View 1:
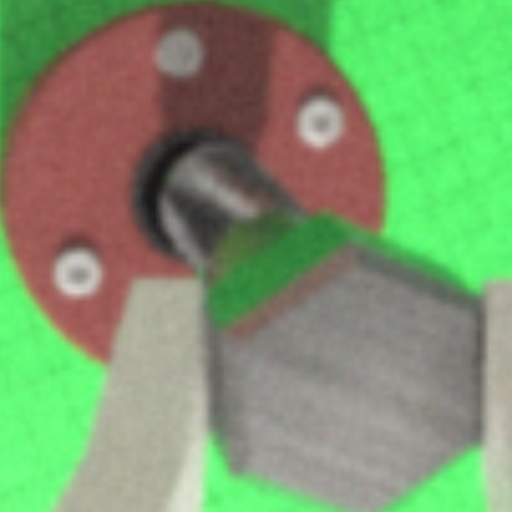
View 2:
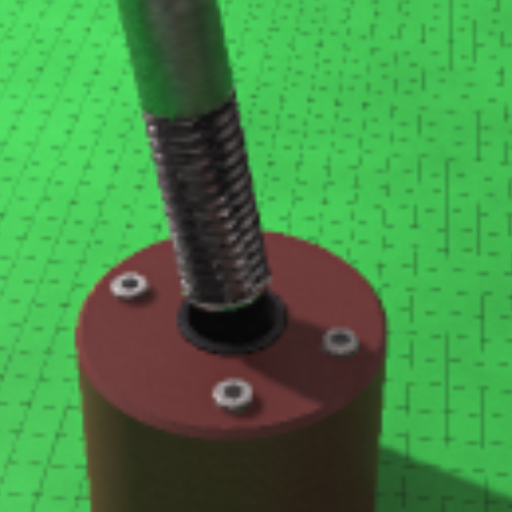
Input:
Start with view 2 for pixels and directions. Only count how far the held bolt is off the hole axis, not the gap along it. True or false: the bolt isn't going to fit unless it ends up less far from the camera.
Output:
False
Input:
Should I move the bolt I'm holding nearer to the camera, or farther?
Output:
I should move it farther.
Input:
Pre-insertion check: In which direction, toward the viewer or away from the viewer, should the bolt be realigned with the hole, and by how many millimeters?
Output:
Away from the viewer, 1.2 mm
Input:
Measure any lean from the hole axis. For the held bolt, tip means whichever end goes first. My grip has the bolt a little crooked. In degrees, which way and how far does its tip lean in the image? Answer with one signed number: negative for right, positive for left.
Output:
-9°
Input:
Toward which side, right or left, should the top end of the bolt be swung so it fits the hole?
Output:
right
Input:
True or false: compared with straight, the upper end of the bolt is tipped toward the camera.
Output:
False
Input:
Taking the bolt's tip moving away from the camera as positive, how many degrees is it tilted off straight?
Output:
-5°
